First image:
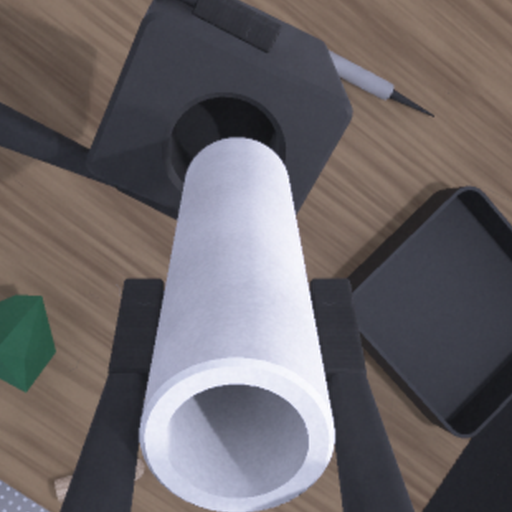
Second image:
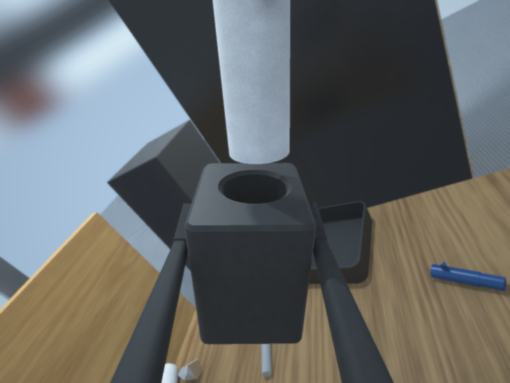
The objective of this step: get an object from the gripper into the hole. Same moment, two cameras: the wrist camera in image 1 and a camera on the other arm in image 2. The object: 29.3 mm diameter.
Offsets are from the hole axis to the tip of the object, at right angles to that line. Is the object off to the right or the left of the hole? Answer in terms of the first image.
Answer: It's off to the right.
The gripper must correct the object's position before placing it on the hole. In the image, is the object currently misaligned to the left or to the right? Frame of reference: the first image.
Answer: To the right
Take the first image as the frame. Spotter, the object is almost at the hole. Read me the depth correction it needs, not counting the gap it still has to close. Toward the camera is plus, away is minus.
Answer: +4 mm
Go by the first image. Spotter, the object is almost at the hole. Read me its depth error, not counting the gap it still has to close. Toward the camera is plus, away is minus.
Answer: -4 mm
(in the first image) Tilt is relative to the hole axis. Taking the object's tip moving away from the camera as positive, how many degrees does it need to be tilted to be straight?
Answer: -4°
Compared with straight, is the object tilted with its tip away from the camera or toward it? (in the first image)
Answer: It's tilted with its tip away from the camera.
